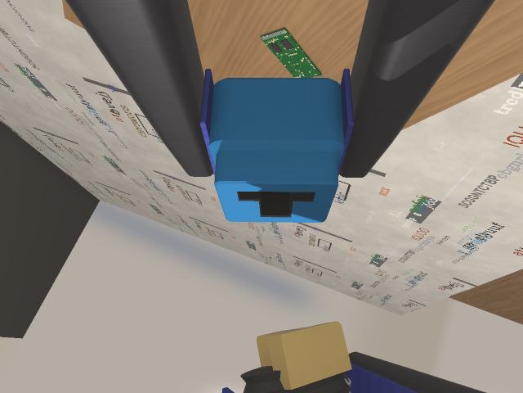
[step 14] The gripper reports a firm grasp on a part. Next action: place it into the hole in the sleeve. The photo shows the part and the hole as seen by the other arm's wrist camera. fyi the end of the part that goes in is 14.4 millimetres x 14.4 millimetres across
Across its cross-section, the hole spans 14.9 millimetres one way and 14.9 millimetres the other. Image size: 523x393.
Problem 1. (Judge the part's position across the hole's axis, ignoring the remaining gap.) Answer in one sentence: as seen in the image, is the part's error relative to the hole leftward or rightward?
Its error is rightward.
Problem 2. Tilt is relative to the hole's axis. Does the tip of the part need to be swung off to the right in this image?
Yes.
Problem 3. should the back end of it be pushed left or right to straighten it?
left
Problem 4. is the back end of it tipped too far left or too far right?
right
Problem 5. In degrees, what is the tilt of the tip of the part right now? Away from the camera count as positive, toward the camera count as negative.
-6°
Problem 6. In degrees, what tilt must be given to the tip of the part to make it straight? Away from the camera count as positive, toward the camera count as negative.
+6°
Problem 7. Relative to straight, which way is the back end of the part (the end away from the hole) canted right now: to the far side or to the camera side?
Far side
